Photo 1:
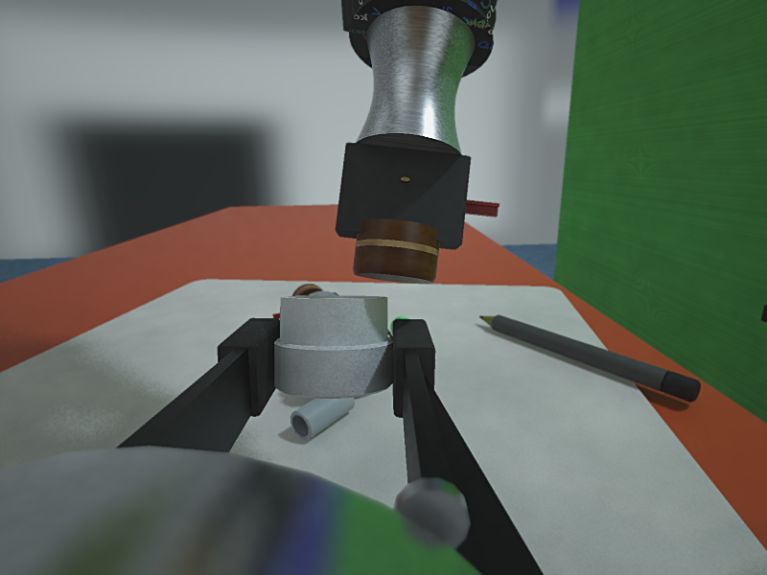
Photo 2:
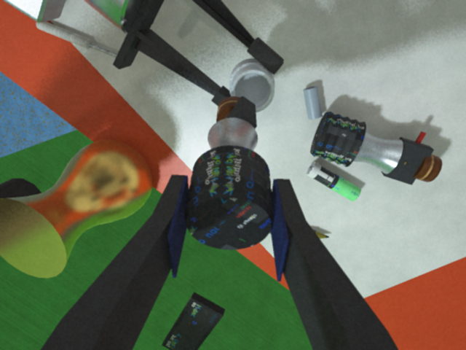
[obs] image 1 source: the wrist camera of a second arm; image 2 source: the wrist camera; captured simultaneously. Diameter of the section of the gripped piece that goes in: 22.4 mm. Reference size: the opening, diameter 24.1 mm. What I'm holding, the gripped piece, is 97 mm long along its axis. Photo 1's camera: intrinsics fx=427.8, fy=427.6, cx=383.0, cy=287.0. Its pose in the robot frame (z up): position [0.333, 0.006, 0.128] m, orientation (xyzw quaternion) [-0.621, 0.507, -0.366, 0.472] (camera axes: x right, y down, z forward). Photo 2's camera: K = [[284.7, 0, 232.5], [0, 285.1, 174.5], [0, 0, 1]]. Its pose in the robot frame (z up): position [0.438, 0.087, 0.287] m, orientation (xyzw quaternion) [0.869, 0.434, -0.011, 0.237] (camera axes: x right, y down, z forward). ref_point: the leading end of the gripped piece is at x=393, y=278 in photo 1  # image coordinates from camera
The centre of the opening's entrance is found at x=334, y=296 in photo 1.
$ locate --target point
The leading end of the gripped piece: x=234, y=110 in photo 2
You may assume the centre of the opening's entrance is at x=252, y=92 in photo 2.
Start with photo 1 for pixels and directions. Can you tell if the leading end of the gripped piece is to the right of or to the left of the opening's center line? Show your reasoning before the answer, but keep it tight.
Tip at x=393, y=278, opening at x=334, y=296
Gap along the axis ≈ 5.1 mm
Pushed straight in, it lands at x=393, y=297
Its miss has a component of 58.6 px to the right
Scale that way ≈ 3.69 px/mm
Offset = 58.6 / 3.69 = 15.9 mm
=> right
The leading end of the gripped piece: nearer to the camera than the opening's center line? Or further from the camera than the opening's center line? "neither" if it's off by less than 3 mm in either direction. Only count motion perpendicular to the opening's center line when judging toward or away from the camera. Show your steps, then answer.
Photo 1: tip at x=393, y=278, opening at x=334, y=296
Photo 2: tip at x=234, y=110, opening at x=252, y=92
Let g be the gap along the axis, d the offset away from photo 1's camera, and s the offset to the right in photo 1
s ≈ 15.9 mm
In photo 1 it looks 4.9 mm out along the axis: 1.0 g + 0.03 d = 4.9
In photo 2 it looks -13.9 mm across the axis (right is positive): 0.74 d - 0.67 s = -13.9
Solving: g = 5.0 mm, d = -4.4 mm
=> nearer
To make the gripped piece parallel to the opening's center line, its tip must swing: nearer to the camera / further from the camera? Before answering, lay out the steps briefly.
If it were straight, the gripped piece would be seen about 91° from end-on
It's seen about 95° from end-on
Its tail end leans 95 - 91 = 4° further from the camera, so its tip points nearer to the camera
=> further
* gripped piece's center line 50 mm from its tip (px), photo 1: x=414, y=98
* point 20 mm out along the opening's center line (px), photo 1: x=335, y=224
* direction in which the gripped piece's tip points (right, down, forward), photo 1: [-0.11, 0.99, -0.06]
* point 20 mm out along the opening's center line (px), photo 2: x=253, y=103
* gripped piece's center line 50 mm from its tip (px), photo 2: x=231, y=157
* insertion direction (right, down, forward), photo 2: [0.02, -0.58, 0.81]
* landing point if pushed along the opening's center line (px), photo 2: x=234, y=107
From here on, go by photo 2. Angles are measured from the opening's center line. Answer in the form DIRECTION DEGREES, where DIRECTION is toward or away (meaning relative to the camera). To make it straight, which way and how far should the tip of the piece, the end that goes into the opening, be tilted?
away 7
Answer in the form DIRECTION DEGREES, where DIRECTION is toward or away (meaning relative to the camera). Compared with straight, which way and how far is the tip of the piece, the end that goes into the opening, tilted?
toward 7
